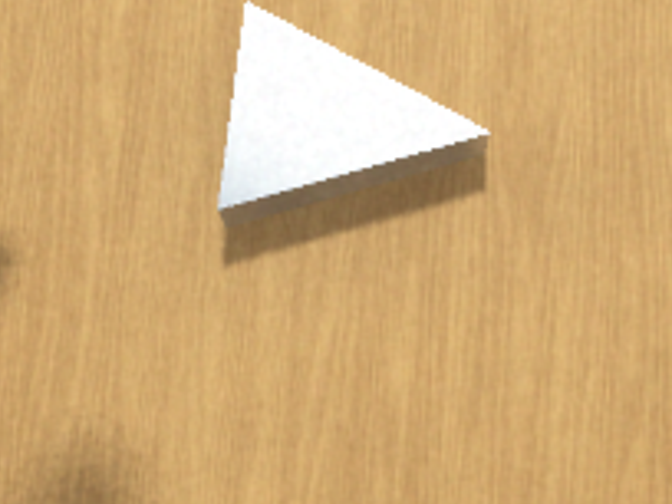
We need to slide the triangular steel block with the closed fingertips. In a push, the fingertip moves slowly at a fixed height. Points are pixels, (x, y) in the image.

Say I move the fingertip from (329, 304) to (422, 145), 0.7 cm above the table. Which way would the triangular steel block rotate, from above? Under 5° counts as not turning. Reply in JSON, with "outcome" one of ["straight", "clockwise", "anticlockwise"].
{"outcome": "anticlockwise"}

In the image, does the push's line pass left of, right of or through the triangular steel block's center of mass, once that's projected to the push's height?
Right of it

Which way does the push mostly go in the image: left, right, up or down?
up
